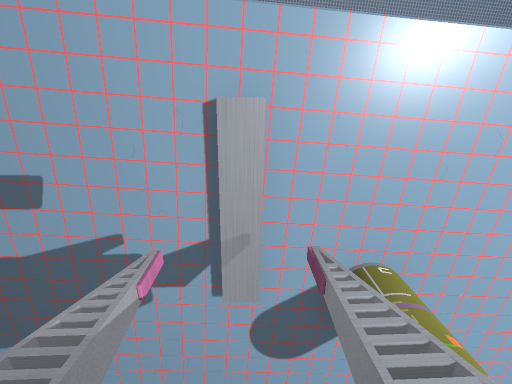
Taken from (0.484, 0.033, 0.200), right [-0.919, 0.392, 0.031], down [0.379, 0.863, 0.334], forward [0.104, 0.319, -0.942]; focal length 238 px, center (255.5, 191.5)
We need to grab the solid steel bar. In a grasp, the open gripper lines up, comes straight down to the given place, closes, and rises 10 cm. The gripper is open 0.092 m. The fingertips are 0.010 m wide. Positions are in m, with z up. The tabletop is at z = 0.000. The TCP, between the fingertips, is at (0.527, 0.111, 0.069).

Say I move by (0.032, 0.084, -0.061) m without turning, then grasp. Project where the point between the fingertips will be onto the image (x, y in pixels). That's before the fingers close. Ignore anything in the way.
(244, 295)

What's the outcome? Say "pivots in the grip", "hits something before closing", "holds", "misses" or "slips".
pivots in the grip

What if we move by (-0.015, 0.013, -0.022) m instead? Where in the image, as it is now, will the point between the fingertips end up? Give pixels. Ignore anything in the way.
(263, 242)

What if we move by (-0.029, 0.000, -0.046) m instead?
(270, 209)

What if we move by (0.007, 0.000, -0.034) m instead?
(229, 232)
